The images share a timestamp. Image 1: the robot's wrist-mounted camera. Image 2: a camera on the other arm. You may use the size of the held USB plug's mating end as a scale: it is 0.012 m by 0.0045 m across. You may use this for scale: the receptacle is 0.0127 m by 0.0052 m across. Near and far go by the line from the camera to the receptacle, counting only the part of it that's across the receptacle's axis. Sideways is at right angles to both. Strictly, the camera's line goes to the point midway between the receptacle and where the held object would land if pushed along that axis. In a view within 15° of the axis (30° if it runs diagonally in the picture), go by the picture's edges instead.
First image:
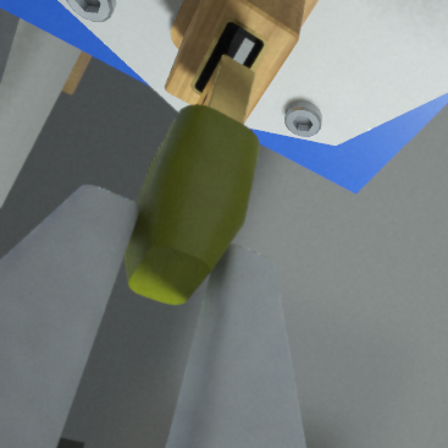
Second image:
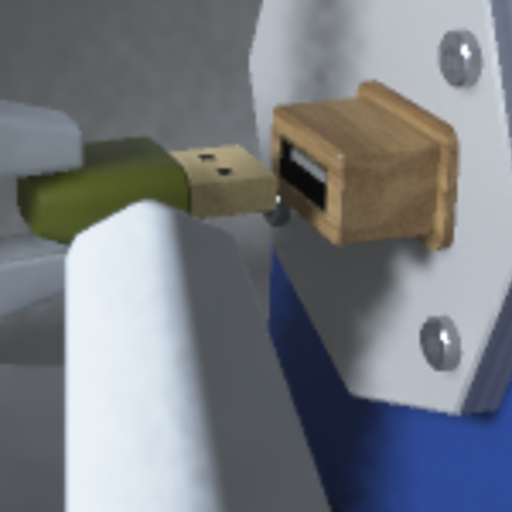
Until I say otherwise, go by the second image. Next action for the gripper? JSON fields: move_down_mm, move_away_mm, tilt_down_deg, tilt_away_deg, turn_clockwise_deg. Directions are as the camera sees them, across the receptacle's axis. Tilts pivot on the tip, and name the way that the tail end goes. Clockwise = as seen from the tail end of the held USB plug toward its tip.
{"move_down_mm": 0.2, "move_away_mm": 0.2, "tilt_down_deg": 0, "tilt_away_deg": 0, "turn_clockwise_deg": 0}

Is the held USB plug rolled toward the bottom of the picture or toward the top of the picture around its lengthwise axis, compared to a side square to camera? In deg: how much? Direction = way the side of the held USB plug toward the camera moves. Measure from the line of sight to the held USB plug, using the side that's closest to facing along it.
22° down
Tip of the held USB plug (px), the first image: (222, 95)
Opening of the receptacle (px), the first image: (228, 66)
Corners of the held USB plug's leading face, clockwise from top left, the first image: (224, 52), (257, 72), (220, 132), (189, 116)
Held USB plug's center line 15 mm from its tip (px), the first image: (198, 175)
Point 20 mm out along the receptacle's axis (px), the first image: (198, 168)
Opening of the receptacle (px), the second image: (302, 173)
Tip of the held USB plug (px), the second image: (258, 176)
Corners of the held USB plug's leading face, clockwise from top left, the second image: (239, 143), (279, 176), (278, 211), (238, 177)
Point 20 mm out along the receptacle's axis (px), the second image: (151, 190)
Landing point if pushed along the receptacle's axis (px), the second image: (303, 171)
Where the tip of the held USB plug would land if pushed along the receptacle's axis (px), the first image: (229, 67)

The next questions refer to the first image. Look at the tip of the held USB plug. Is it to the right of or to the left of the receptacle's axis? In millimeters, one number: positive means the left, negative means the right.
-0.3
